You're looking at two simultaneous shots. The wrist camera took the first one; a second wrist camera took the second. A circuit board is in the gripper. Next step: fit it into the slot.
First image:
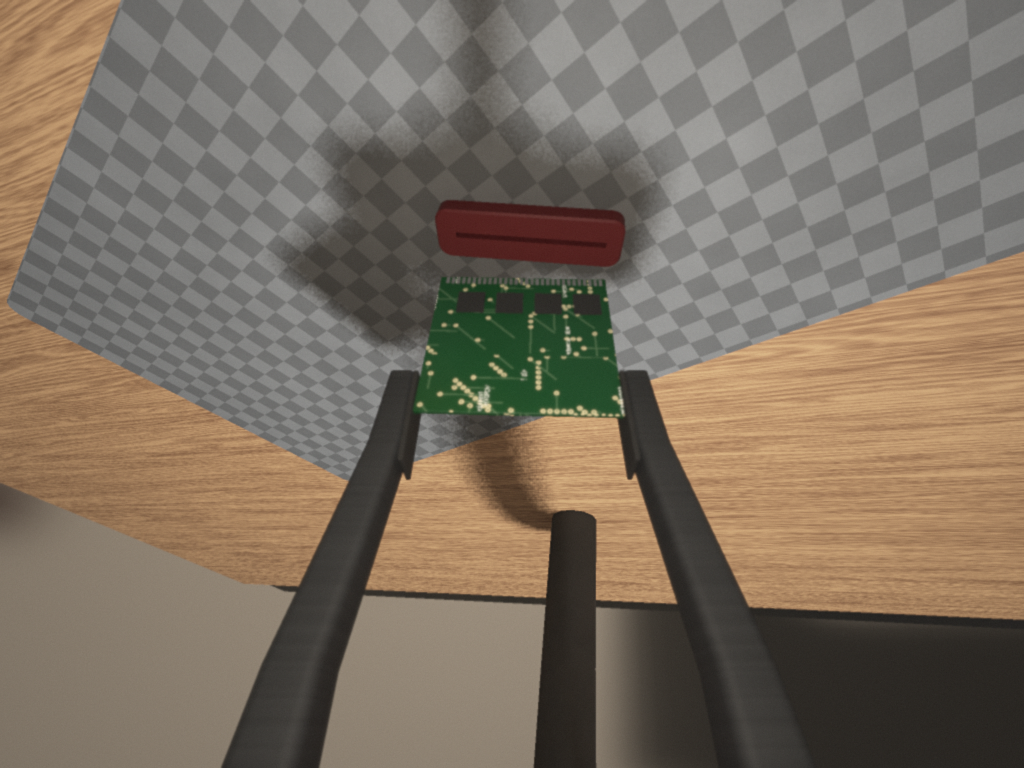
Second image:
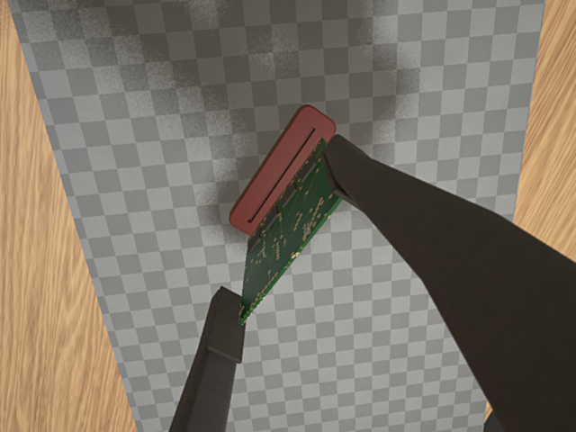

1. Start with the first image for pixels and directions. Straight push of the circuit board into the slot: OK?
Not yet. Swing the circuit board's back end 5.1 degrees left, pivoting on its leading end. Then push it straight in.
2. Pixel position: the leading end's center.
[523, 279]
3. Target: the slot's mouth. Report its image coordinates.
[530, 240]
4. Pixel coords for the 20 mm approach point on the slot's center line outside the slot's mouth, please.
[524, 269]
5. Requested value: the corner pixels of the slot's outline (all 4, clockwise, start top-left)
[456, 232], [605, 242], [605, 247], [457, 237]
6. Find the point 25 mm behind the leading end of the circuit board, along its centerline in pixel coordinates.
[521, 324]
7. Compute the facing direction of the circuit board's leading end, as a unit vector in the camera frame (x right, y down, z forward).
[0.03, -0.77, 0.63]
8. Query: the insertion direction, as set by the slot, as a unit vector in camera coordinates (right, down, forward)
[0.12, -0.77, 0.62]
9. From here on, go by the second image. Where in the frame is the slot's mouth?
[280, 177]
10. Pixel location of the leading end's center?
[284, 191]
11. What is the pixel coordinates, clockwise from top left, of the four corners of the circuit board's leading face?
[320, 138], [323, 140], [251, 238], [249, 236]
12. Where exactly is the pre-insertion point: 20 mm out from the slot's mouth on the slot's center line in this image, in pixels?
[282, 187]
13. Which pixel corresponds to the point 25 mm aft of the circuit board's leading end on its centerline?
[286, 213]
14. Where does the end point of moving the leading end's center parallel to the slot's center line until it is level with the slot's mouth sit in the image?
[280, 177]
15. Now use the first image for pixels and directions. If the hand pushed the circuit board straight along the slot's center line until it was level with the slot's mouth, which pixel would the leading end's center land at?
[530, 239]
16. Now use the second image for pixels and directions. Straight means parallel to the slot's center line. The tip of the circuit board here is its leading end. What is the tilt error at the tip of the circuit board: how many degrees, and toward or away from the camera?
3.8° toward the camera
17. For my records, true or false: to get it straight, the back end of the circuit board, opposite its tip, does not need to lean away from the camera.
True
